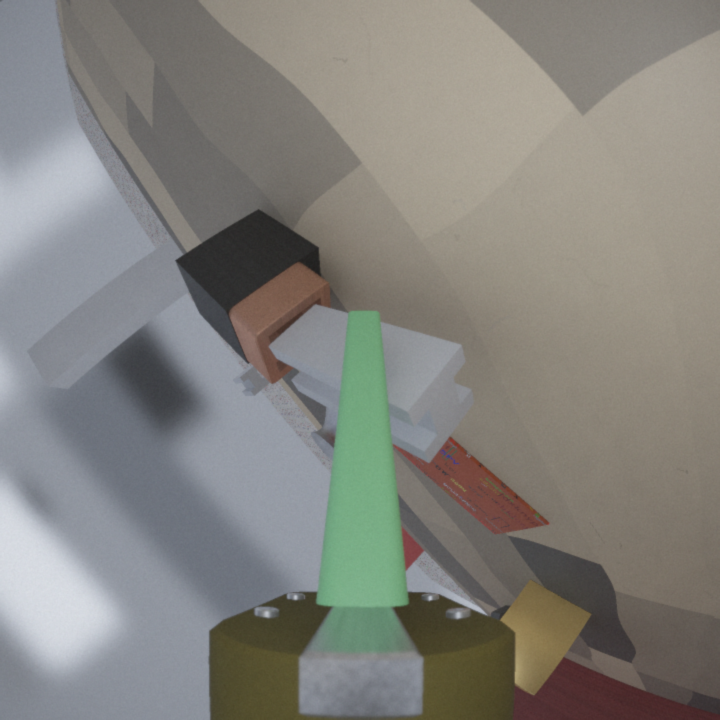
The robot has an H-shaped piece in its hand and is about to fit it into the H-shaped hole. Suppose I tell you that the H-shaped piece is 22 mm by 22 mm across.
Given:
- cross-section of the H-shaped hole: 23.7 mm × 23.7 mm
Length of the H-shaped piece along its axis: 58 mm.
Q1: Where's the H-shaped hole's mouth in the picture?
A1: x=298, y=336

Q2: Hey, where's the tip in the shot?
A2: x=306, y=348

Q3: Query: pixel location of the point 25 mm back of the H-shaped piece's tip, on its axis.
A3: x=355, y=368

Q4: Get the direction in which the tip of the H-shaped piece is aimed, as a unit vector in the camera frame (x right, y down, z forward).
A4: [-0.68, -0.27, 0.68]

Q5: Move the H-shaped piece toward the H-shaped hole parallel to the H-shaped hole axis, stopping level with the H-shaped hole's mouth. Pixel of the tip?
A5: x=292, y=336

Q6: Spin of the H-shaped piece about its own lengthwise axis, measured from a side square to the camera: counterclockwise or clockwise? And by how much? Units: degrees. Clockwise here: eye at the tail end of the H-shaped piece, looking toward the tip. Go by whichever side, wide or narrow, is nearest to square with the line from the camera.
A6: 30° clockwise

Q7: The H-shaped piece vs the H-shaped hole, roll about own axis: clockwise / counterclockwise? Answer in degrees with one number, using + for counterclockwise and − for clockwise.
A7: +3

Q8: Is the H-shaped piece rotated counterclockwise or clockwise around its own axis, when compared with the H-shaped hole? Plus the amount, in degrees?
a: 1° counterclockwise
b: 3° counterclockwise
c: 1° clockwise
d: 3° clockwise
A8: b

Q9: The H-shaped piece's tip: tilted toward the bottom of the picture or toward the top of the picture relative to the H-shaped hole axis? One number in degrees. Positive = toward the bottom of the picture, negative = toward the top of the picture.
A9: +11

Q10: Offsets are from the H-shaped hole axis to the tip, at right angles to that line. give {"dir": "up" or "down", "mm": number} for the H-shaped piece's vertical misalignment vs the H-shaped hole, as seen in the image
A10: {"dir": "down", "mm": 1.5}

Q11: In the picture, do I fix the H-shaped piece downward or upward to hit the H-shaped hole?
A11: Fix it upward in the picture.

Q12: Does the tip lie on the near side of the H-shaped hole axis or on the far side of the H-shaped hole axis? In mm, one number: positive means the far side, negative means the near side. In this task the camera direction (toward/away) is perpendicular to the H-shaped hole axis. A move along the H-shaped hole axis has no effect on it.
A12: -3.5

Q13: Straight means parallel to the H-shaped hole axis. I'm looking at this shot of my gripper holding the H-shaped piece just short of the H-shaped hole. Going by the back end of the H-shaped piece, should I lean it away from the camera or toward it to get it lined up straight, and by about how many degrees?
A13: Away from the camera, 25°

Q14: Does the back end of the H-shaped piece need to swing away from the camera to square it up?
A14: Yes

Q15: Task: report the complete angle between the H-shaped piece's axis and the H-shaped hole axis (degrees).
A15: 27
